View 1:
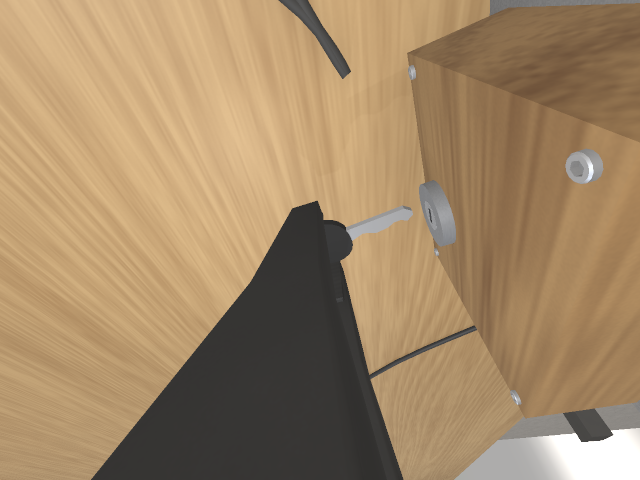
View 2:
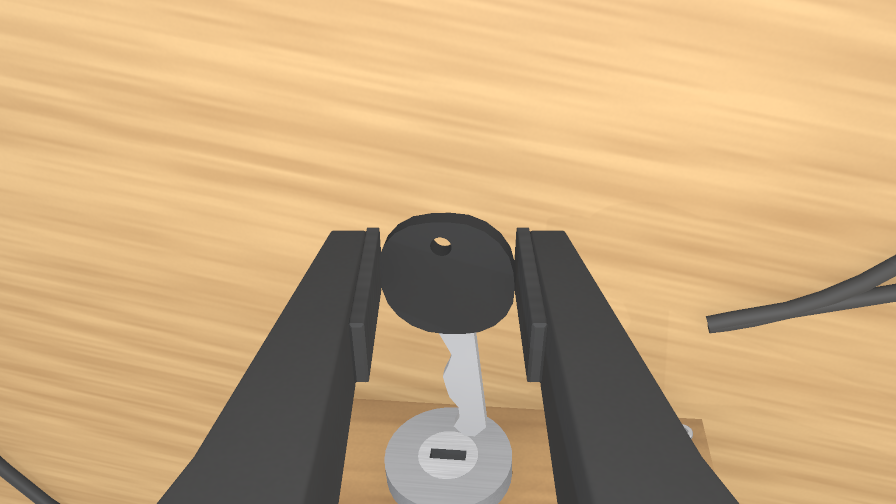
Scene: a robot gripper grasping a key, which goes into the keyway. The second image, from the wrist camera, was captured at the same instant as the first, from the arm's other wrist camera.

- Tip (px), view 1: (411,211)
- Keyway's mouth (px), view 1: (430,215)
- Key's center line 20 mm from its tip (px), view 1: (369,227)
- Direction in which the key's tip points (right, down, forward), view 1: [0.90, -0.35, -0.25]
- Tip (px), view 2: (470,431)
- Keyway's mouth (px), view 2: (448,454)
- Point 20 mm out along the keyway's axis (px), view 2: (443,392)
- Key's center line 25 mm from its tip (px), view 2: (457,347)
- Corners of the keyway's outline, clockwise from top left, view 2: (431,448), (466,450), (465,460), (429,458)
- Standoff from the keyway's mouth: 7.5 mm
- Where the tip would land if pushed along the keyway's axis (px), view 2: (471,454)
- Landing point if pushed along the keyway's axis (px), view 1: (428,205)
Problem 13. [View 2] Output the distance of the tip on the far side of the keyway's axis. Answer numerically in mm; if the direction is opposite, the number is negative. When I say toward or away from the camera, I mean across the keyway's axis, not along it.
-0.3
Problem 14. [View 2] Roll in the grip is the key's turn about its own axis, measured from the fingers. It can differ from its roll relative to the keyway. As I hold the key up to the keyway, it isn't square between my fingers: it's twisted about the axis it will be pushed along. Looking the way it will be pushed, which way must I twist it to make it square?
Counterclockwise
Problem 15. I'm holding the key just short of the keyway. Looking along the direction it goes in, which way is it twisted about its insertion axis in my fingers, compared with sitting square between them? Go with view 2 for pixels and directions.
Clockwise
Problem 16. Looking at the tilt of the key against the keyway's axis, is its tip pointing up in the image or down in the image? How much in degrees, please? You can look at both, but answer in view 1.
3 degrees up
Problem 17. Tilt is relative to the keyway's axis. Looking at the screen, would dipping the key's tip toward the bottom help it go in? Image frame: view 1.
Yes
